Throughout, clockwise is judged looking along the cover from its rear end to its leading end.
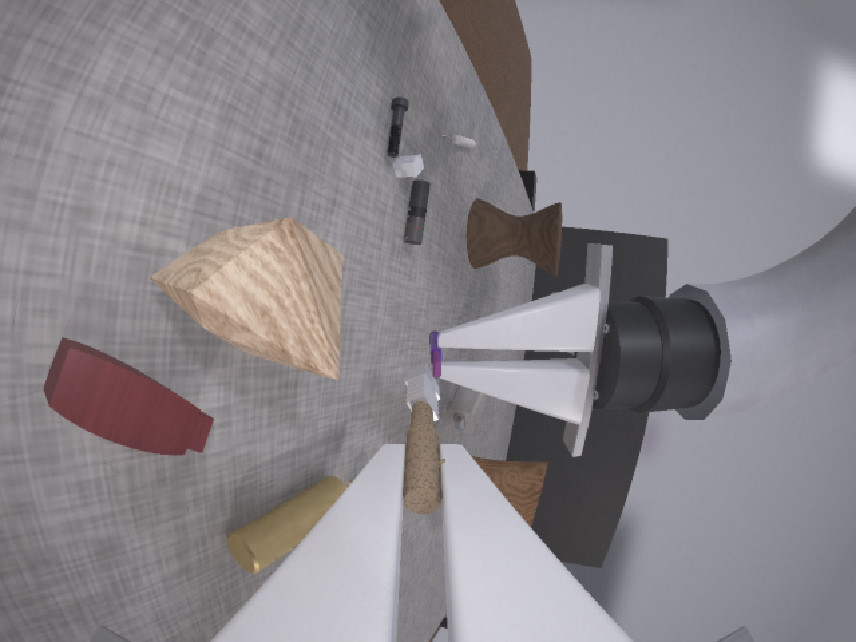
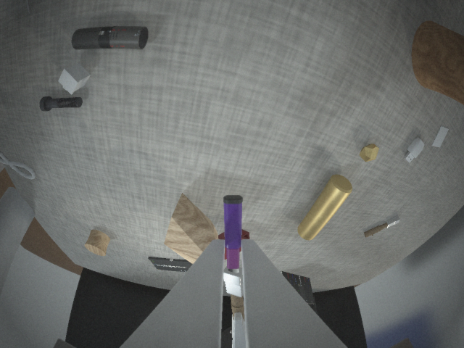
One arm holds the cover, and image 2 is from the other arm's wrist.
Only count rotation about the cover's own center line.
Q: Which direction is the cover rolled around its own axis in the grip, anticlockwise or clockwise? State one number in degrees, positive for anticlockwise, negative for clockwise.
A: +27
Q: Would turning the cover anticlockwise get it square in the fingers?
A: No
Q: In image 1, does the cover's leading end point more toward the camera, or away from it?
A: Away
